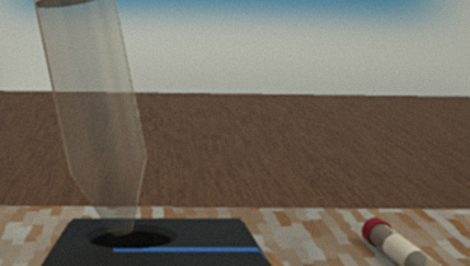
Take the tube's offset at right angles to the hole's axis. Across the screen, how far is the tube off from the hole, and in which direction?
2 mm to the left
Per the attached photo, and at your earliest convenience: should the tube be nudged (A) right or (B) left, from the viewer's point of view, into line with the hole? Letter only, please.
A
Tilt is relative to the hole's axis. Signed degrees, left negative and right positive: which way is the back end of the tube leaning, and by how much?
-11°
